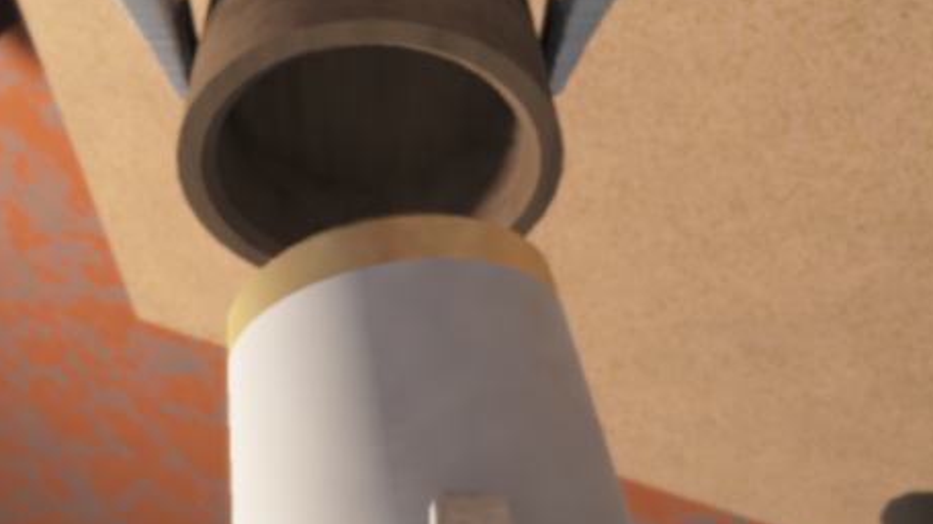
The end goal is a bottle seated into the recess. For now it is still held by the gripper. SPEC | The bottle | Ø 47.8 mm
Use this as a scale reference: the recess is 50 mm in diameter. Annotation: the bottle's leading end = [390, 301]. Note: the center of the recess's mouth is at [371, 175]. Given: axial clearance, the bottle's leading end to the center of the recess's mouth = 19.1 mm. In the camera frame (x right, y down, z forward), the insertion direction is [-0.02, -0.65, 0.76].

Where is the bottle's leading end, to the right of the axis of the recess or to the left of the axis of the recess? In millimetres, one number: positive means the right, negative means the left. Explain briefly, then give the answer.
Leading end at [390, 301], recess at [371, 175]
Gap along the axis ≈ 19.1 mm
Pushed straight in, it lands at [387, 204]
Its miss has a component of 15.7 px to the right
Scale that way ≈ 6.17 px/mm
Offset = 15.7 / 6.17 = 2.5 mm
=> 2.5
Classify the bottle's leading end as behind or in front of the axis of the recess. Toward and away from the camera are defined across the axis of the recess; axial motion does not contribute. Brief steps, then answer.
Leading end at [390, 301], recess at [371, 175]
Gap along the axis ≈ 19.1 mm
Pushed straight in, it lands at [387, 204]
Its miss has a component of 29.4 px away from the viewer
Scale that way ≈ 4.22 px/mm
Offset = 29.4 / 4.22 = 7.0 mm
=> Behind
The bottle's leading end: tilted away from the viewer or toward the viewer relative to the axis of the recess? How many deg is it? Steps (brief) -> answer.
If it were straight, the bottle would be seen about 54° from end-on
It's seen about 60° from end-on
Its rear end leans 60 - 54 = 6° away from the viewer, so its leading end points toward the viewer
=> Toward, 6 degrees
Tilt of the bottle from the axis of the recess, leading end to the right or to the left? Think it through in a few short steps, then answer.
Leading end at [390, 301]
20 mm back along its center line: [413, 433]
If it were straight, that would be at [394, 428]
The difference has a component of 19.2 px to the right
At about 7.57 px/mm, that's 19.2 / 7.57 = 2.5 mm
Its rear end leans asin(2.5 / 20) = 7° that way, so its leading end points to the left
=> Left
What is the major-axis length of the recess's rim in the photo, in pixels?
314 px
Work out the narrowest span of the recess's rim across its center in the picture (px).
218 px
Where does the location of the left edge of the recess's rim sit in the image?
[214, 178]
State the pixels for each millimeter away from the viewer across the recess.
4.4
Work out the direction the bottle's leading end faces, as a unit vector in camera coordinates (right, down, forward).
[-0.15, -0.71, 0.68]
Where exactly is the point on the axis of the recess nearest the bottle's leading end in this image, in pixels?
[372, 272]
